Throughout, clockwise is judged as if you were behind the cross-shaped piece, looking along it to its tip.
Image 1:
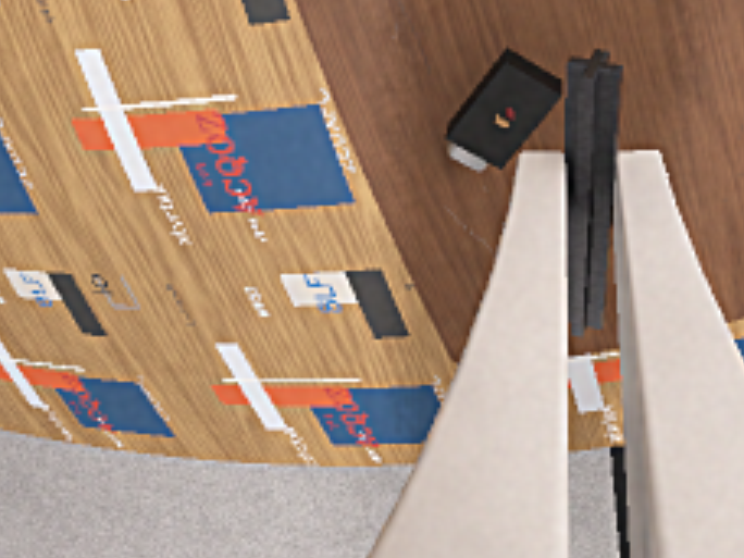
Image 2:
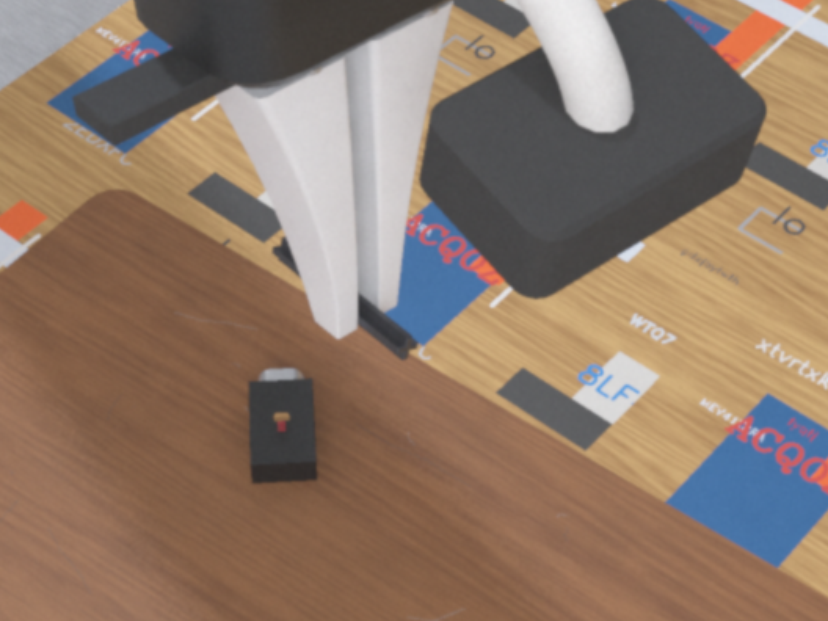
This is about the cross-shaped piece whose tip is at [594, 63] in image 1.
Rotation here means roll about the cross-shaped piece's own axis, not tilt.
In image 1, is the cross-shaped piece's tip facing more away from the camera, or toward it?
Toward
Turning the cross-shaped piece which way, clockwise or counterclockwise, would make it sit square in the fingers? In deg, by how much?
18.9° clockwise
